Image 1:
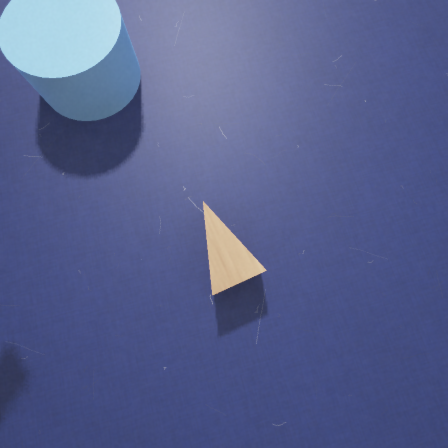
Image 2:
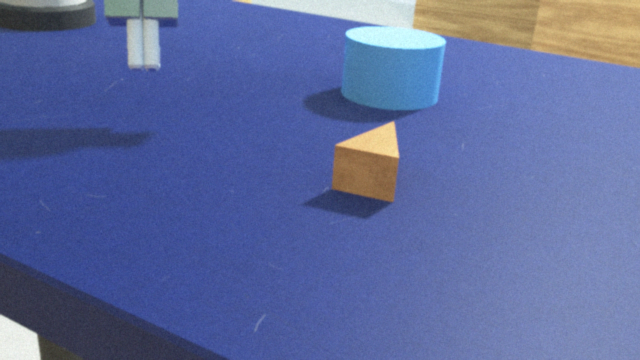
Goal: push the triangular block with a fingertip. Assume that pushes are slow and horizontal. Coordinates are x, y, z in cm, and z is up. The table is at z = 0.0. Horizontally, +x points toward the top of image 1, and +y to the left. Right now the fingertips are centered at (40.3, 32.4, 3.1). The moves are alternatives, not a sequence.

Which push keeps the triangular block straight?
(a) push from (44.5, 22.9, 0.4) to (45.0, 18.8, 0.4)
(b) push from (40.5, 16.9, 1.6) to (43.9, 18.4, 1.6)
(b)

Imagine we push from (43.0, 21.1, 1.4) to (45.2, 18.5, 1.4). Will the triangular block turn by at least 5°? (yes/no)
yes

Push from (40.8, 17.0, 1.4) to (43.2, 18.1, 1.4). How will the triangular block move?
It slides along with almost no turn.

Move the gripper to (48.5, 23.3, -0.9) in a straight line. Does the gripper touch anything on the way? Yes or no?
Yes

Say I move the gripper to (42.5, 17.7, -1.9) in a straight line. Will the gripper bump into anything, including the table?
Yes.

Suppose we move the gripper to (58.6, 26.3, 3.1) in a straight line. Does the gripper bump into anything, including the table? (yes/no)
yes

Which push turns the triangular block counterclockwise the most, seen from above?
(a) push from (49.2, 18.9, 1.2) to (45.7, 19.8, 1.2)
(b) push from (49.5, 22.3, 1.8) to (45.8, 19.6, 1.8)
(a)
